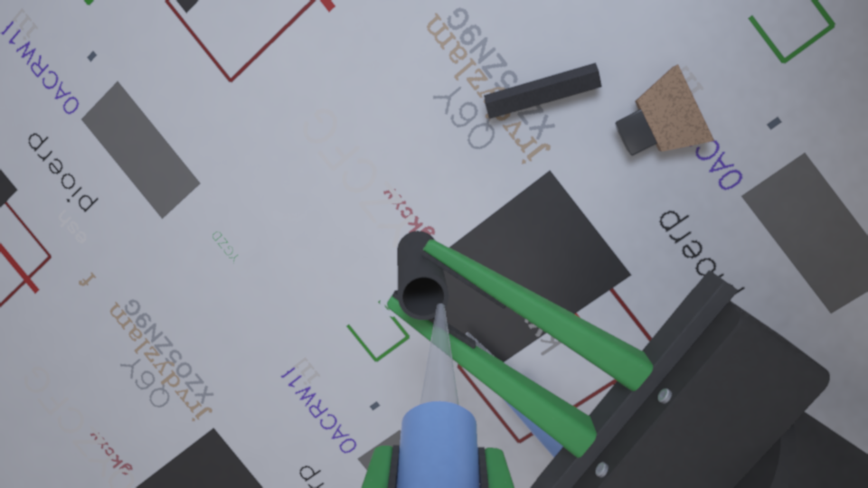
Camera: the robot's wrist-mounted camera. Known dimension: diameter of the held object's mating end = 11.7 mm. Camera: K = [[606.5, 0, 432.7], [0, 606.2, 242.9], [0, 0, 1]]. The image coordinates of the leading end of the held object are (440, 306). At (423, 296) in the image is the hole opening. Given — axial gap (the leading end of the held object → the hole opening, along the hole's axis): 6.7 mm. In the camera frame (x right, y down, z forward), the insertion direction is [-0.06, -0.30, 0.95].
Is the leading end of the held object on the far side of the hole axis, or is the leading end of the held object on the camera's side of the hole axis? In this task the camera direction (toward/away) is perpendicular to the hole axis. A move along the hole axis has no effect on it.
far side
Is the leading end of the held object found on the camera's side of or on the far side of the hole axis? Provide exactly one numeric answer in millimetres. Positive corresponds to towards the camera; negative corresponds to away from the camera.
-1.4
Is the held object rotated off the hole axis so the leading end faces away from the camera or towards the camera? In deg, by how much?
towards, 19.8 degrees
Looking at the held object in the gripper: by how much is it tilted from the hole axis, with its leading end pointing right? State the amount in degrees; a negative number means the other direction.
7.2
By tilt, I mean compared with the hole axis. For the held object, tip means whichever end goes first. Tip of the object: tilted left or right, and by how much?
Right by 7.2°
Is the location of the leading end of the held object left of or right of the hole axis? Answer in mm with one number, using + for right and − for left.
5.1
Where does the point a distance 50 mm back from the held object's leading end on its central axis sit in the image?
(438, 443)
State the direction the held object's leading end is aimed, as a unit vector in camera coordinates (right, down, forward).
[0.02, -0.61, 0.79]
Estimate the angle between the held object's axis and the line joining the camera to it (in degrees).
43.7 degrees
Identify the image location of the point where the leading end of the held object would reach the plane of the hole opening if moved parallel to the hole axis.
(439, 298)
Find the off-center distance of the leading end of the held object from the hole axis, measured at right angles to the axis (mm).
5.3 mm
